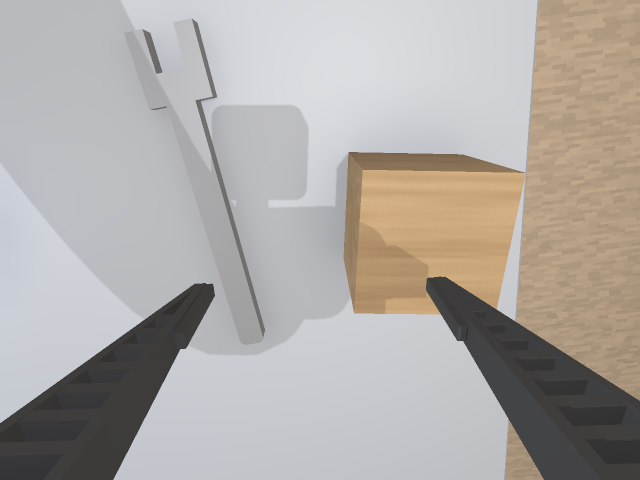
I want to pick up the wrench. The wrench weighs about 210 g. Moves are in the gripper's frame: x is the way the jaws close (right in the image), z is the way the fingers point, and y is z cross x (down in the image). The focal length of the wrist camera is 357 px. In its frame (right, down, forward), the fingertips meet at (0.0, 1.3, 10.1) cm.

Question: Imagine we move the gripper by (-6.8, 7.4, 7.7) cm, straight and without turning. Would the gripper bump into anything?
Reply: No.

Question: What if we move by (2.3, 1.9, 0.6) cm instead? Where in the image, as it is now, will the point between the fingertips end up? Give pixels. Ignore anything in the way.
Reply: (393, 328)

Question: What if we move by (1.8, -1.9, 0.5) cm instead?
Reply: (382, 214)

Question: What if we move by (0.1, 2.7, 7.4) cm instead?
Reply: (322, 266)

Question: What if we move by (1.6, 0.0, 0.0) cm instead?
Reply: (377, 284)

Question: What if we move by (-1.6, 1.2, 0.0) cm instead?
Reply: (268, 324)

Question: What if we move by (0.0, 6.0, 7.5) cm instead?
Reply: (321, 321)

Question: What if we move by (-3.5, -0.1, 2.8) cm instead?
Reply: (222, 250)
